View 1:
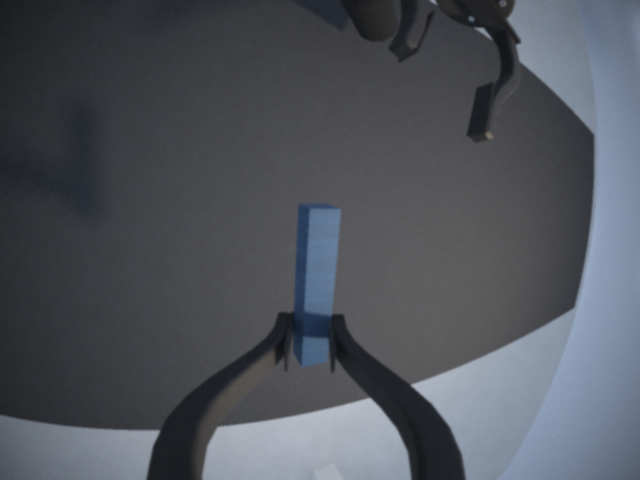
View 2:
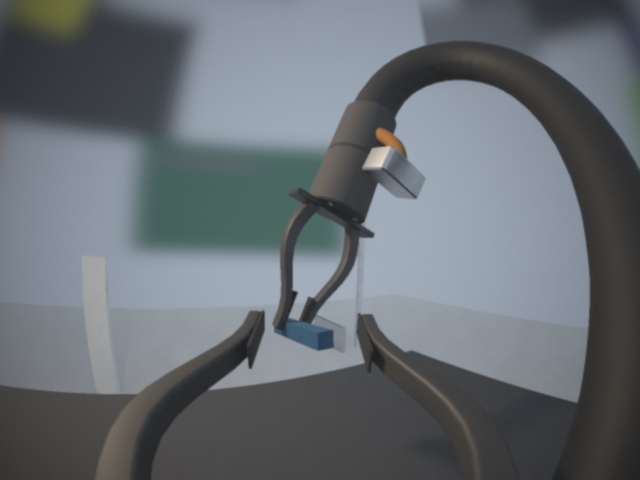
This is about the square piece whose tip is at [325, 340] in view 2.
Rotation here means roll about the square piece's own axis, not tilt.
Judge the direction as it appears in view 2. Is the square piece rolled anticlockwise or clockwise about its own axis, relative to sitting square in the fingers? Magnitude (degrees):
22° anticlockwise

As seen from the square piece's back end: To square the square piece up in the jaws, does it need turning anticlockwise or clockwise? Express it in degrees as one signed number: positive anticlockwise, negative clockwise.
22
